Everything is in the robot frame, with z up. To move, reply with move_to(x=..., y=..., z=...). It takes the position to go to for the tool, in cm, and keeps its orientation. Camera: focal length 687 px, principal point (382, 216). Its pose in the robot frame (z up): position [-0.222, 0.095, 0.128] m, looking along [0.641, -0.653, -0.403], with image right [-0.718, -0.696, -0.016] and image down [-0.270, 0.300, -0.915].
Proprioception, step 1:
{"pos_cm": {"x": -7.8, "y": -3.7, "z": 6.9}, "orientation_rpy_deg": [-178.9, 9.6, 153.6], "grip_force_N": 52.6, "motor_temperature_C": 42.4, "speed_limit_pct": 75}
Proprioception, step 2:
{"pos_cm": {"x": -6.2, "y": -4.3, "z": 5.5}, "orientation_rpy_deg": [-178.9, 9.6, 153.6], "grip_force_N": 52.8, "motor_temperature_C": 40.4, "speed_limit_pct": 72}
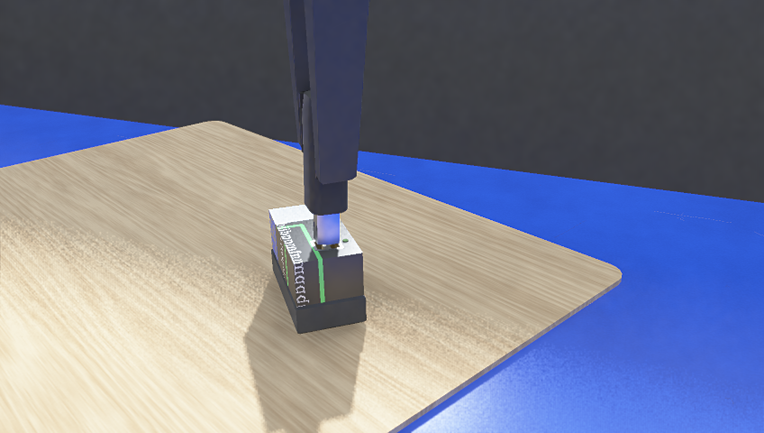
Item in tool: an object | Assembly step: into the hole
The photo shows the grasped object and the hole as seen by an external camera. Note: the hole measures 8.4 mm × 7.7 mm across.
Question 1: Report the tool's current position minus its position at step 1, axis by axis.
{"x": 1.6, "y": -0.6, "z": -1.4}
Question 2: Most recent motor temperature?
40.4 C
